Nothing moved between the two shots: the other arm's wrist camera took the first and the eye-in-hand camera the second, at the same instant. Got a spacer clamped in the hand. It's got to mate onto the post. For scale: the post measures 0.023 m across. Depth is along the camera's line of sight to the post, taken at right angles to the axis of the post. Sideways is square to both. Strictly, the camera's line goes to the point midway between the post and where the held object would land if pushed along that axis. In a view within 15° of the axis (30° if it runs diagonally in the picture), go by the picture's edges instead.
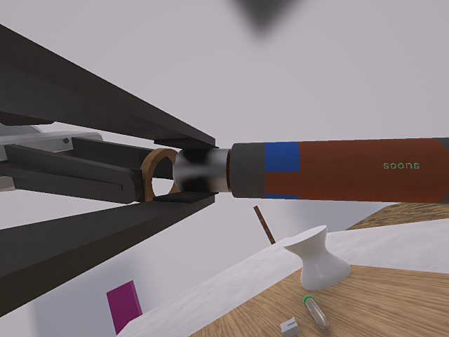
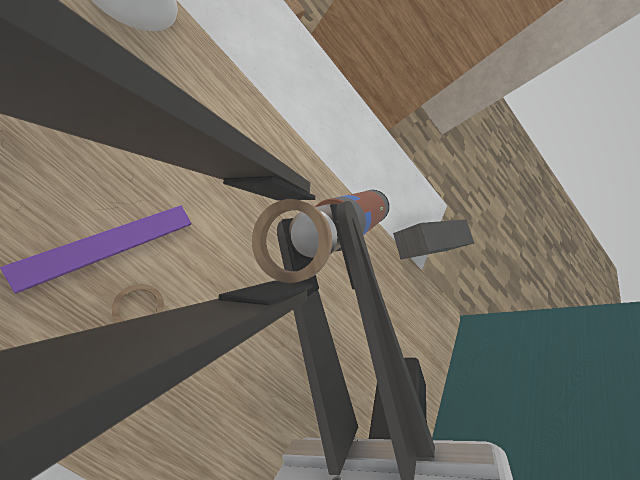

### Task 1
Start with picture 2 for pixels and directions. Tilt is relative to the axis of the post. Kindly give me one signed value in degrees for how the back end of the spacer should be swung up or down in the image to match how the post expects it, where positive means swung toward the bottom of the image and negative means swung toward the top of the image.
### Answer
+10°

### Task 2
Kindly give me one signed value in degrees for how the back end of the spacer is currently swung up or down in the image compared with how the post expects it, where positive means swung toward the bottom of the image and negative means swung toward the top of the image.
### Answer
-10°

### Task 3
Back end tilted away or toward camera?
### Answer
toward

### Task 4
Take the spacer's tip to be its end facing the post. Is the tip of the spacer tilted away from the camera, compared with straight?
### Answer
Yes

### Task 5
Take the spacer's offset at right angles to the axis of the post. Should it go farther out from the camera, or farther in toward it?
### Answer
Farther in toward the camera, 4 mm.
